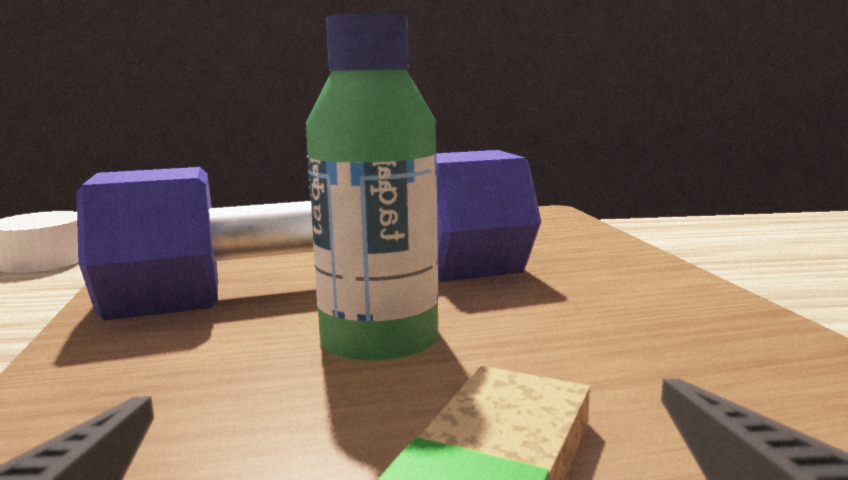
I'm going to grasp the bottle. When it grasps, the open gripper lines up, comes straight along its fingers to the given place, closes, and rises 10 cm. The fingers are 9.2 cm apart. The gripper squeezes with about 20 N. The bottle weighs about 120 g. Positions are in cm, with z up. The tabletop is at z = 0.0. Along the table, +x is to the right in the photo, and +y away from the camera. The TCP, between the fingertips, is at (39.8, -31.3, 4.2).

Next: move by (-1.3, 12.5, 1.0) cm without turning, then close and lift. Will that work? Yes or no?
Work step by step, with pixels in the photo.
Open fingertips: (252, 207) and (505, 201)
Their height above the table: 5.3 cm
Way in: clear.
The fingers overlap it by 1.9 cm from their tips.
Width at the pads: 4.4 cm
Once gripped, the pads press on it about 10° from head-on.
Weight: about 120 g
Center of mass: (374, 206)
The pads can hold that.
Answer: Yes

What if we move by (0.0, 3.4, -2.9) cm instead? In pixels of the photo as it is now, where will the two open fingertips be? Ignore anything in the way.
(224, 445) and (603, 431)
